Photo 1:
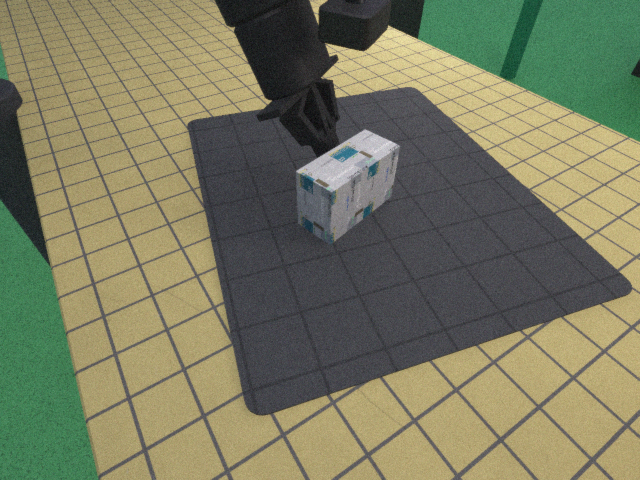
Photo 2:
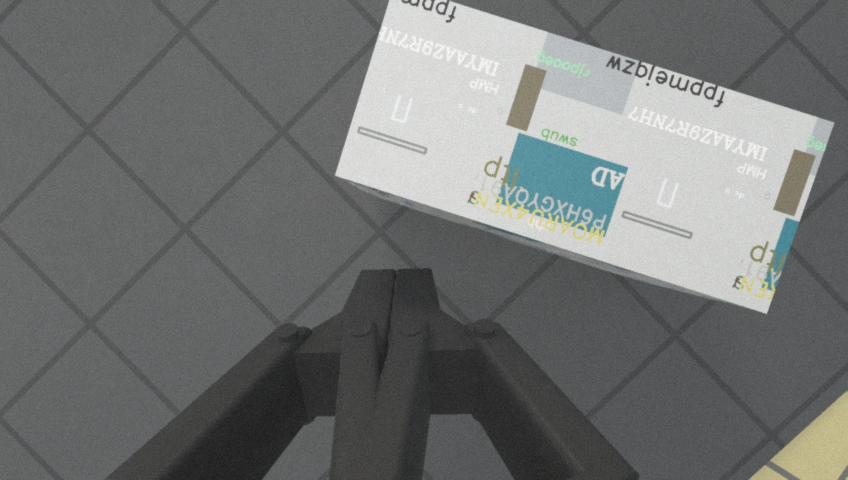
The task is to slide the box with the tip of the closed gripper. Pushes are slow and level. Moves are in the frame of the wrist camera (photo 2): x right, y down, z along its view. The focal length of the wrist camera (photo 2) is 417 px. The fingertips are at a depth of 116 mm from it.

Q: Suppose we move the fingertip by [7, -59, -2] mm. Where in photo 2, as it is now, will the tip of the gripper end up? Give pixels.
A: [423, 83]

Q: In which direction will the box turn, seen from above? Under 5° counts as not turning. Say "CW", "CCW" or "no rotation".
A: CW

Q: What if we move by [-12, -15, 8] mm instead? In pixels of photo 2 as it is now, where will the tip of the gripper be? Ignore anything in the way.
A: [357, 241]

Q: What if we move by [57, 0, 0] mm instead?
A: [602, 296]

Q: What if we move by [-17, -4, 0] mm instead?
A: [335, 281]

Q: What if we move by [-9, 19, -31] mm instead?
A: [345, 410]

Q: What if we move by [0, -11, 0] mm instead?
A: [398, 257]
